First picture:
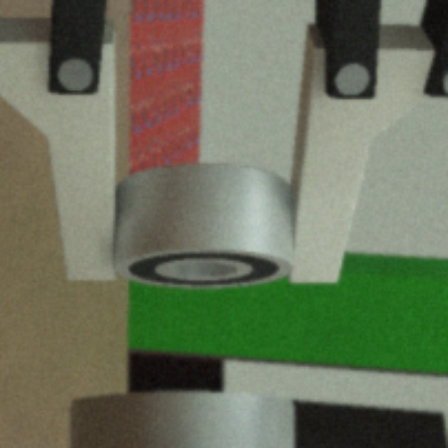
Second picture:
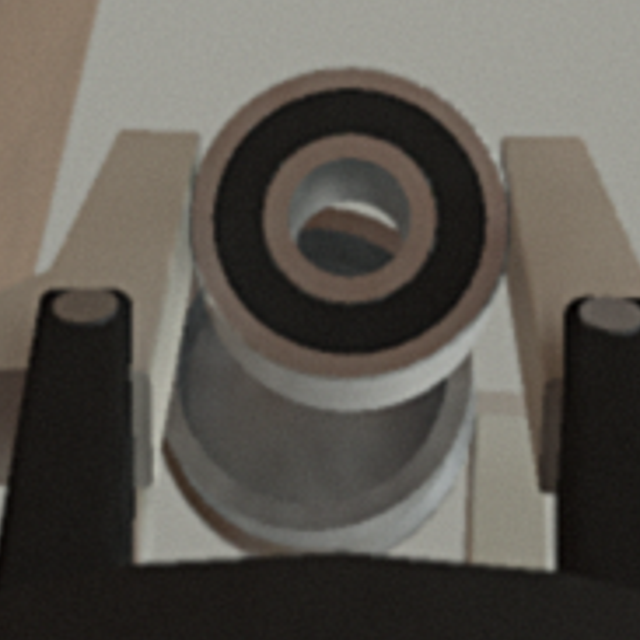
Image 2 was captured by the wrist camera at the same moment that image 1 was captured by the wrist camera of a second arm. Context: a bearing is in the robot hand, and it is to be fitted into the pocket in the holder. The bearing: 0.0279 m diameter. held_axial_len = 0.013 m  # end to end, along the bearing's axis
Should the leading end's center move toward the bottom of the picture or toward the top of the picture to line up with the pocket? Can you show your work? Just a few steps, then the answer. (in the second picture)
Leading end at (349, 257), pocket at (312, 361)
Gap along the axis ≈ 21.6 mm
Pushed straight in, it lands at (348, 312)
Its miss has a component of 48.3 px toward the top of the picture
Scale that way ≈ 9.7 px/mm
Offset = 48.3 / 9.7 = 5.0 mm
So: Down
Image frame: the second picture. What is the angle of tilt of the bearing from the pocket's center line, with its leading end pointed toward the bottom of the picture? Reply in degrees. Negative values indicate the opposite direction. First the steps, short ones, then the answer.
Leading end at (349, 257)
10 mm back along its center line: (349, 226)
If it were straight, that would be at (349, 226)
The difference has a component of 0.0 px toward the bottom of the picture
At about 11.15 px/mm, that's 0.0 / 11.15 = 0.0 mm
Its rear end leans asin(0.0 / 10) = 0° that way
So: 0
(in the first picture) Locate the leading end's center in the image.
(203, 270)
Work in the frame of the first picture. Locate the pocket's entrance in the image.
(181, 403)
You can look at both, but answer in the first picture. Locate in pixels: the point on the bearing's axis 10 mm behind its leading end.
(203, 208)
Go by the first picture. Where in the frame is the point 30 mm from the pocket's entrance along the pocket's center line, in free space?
(181, 208)
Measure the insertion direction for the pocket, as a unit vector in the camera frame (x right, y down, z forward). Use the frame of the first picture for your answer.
[0.00, 0.99, -0.12]
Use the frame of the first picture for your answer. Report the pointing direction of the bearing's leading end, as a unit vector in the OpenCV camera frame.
[0.00, 0.99, -0.12]
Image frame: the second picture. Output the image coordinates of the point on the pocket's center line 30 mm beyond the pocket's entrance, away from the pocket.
(306, 287)
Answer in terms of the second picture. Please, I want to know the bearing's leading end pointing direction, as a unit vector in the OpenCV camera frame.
[0.00, 0.46, 0.89]
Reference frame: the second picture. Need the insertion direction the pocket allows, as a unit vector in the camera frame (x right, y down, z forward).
[0.00, 0.46, 0.89]
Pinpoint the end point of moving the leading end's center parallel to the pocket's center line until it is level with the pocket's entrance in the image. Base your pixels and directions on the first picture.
(204, 406)
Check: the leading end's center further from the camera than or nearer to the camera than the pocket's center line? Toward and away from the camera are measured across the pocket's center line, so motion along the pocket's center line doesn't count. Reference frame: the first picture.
Further
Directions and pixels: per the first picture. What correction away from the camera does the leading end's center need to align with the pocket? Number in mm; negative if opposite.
-5.2
